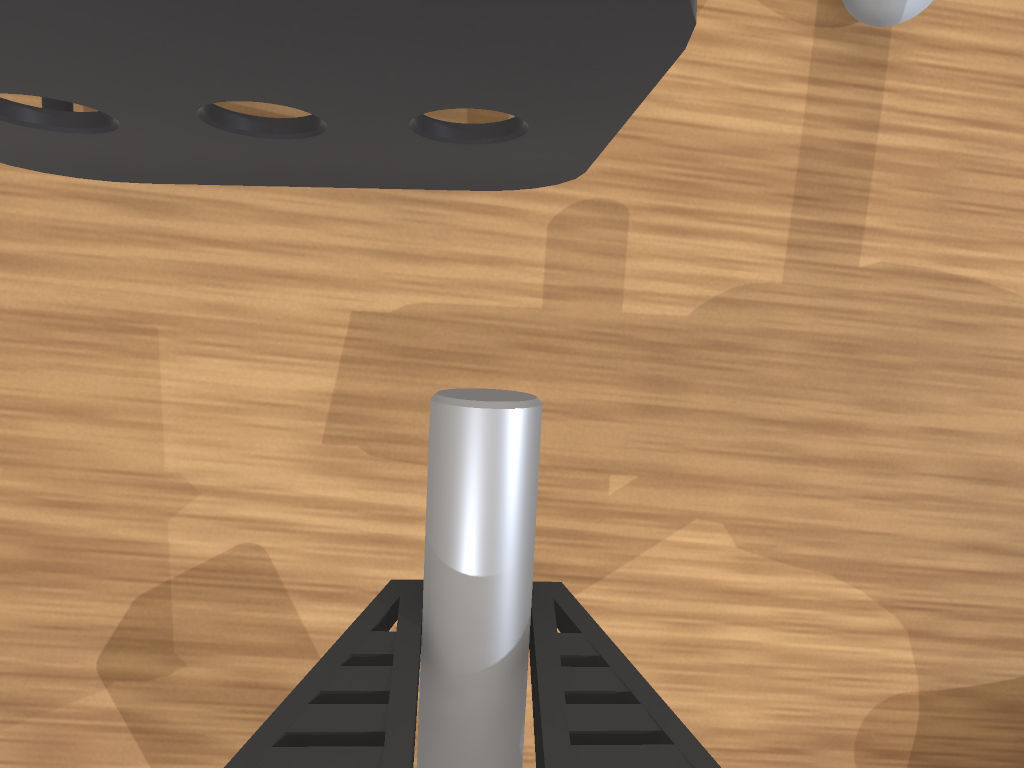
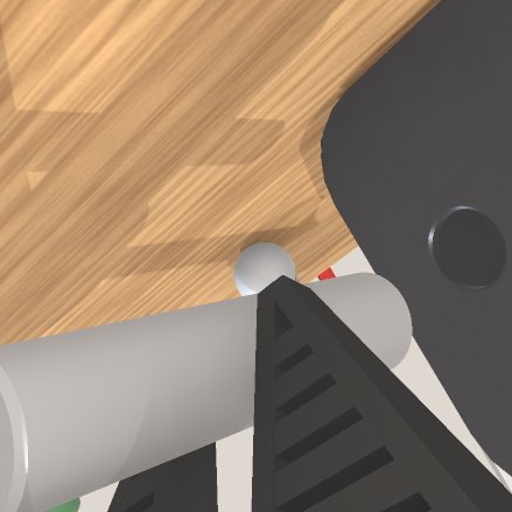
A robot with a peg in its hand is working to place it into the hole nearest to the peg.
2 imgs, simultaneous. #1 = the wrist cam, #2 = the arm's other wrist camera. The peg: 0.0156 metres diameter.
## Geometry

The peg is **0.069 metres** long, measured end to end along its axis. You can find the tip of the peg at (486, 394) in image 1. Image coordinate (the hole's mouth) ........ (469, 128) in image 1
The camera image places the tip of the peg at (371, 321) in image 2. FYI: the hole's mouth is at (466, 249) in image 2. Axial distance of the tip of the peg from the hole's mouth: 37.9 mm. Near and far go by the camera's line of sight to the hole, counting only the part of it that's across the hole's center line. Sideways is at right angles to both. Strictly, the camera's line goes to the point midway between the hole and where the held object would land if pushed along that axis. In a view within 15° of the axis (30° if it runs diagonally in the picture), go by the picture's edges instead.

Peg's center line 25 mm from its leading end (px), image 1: (478, 567)
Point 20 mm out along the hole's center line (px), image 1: (469, 268)
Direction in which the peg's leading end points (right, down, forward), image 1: [0.05, -0.99, -0.11]
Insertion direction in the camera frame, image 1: [0.00, -1.00, -0.08]
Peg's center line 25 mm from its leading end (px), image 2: (272, 351)
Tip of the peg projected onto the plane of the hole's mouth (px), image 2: (474, 280)
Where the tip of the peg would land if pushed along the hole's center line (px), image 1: (487, 115)
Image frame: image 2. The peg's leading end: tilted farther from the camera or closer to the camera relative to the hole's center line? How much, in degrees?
2 deg farther
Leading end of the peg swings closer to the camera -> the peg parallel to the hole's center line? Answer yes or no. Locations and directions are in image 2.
Yes
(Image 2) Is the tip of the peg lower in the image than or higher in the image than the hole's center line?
Lower
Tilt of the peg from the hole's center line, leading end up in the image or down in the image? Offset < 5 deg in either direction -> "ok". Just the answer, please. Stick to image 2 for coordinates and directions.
ok
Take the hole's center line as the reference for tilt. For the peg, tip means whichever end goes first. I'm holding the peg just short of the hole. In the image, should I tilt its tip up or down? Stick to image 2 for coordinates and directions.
Up
